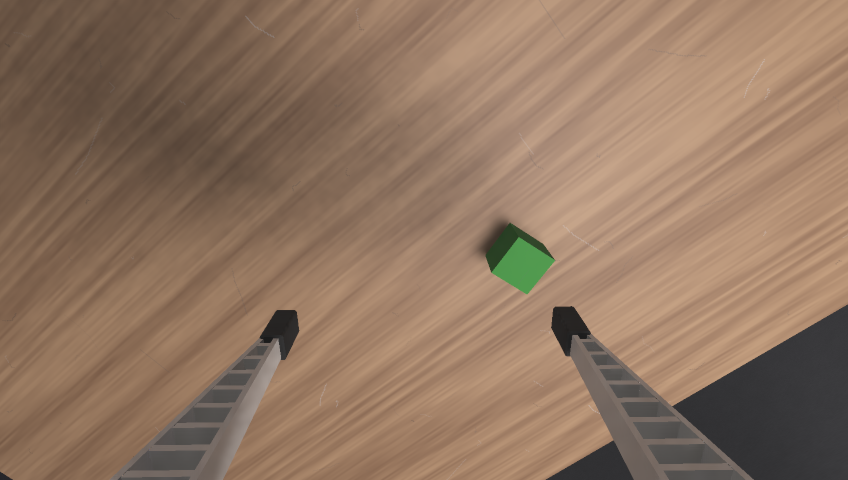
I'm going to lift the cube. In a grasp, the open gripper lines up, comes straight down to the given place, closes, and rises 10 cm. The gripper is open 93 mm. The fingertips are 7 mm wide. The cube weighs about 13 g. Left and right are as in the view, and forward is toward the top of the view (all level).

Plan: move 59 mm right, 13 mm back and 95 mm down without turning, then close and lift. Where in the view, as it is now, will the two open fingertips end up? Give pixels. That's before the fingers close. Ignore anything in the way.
(445, 253) and (605, 251)

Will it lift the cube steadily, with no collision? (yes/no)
yes
